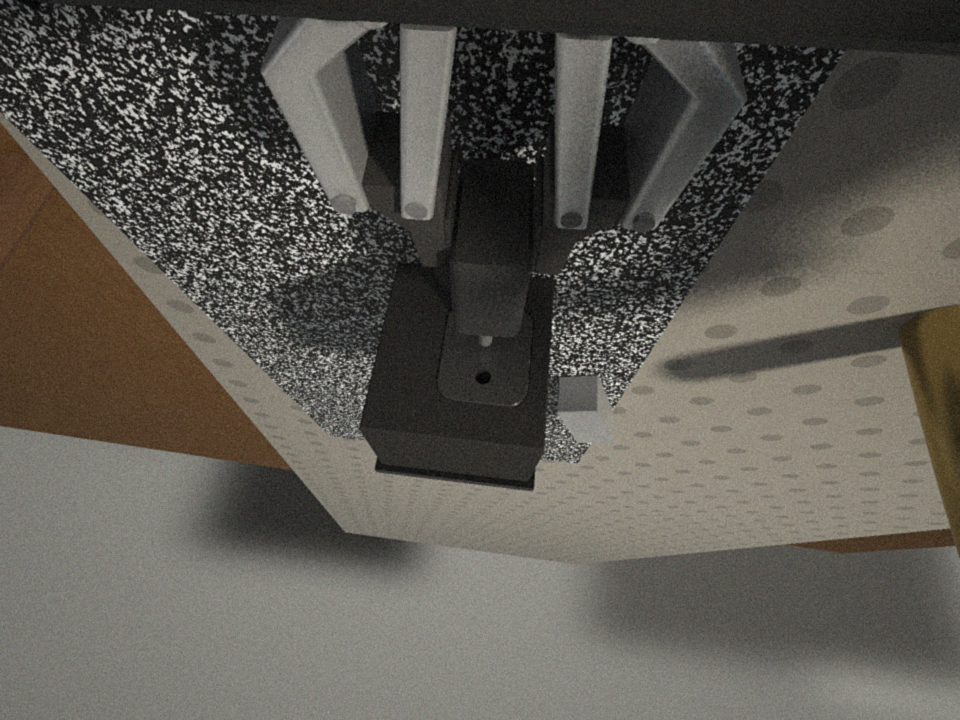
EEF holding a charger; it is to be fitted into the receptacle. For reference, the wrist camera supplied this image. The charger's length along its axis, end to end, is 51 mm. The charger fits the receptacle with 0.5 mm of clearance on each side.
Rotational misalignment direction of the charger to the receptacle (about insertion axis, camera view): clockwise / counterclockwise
counterclockwise
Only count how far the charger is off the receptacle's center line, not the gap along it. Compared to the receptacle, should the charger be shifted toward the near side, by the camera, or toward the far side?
Toward the near side, 11.6 mm.
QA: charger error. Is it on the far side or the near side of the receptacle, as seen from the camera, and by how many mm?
Far side, 11.6 mm
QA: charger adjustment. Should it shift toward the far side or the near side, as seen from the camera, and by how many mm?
Near side, 11.6 mm
